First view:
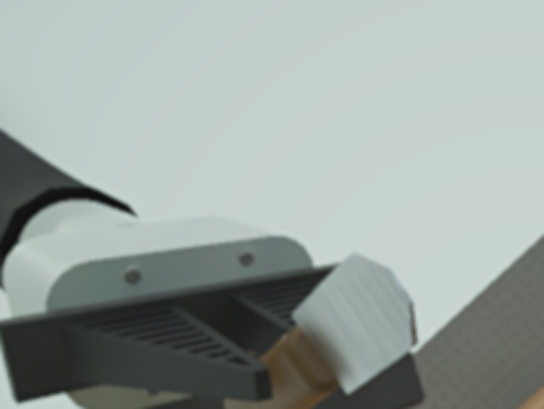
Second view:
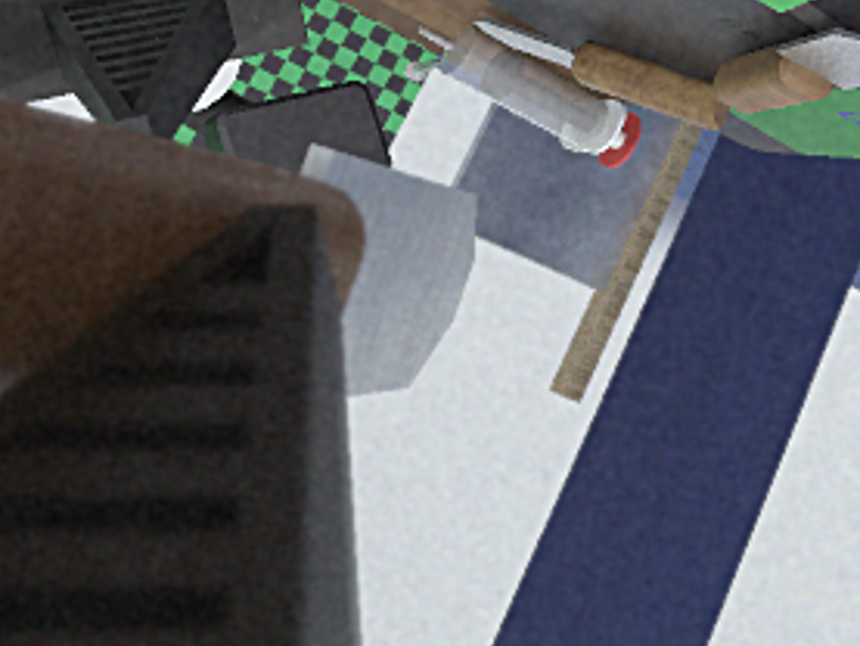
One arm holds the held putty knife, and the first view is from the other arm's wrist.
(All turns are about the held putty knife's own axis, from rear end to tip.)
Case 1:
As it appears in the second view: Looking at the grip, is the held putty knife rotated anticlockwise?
no
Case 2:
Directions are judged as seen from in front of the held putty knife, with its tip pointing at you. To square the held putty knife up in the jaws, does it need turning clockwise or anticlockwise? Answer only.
clockwise
